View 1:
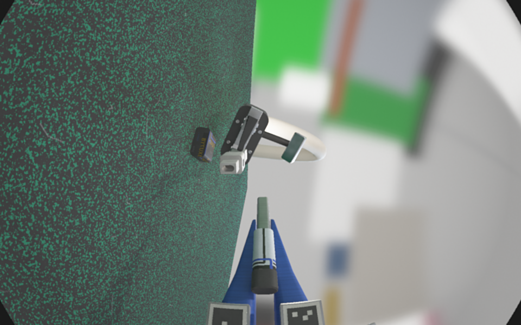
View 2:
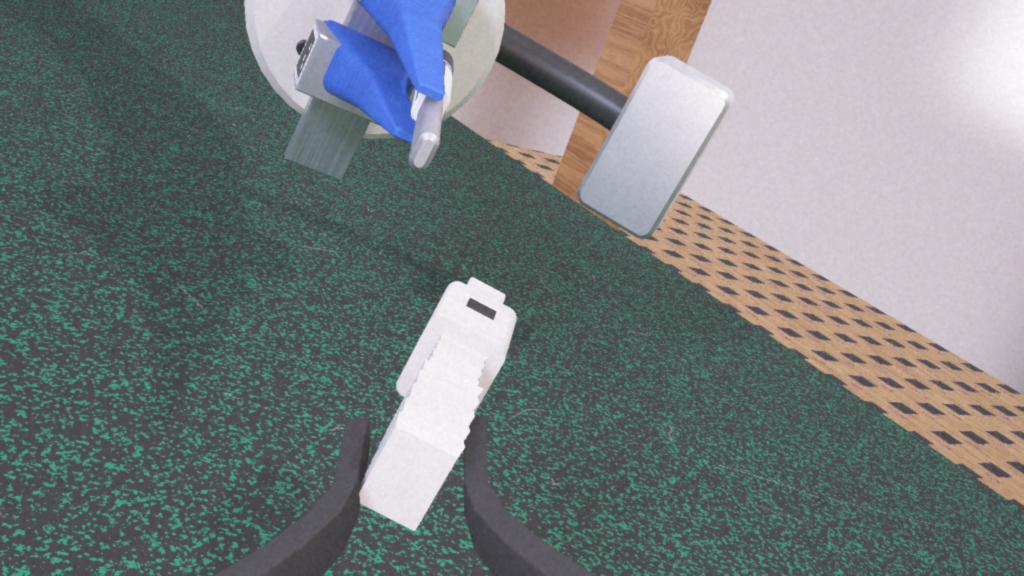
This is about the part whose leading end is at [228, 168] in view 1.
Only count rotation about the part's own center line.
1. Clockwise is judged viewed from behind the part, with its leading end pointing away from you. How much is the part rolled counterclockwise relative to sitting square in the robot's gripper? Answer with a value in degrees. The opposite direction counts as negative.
-27

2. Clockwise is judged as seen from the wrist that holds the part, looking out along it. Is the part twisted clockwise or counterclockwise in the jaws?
Clockwise
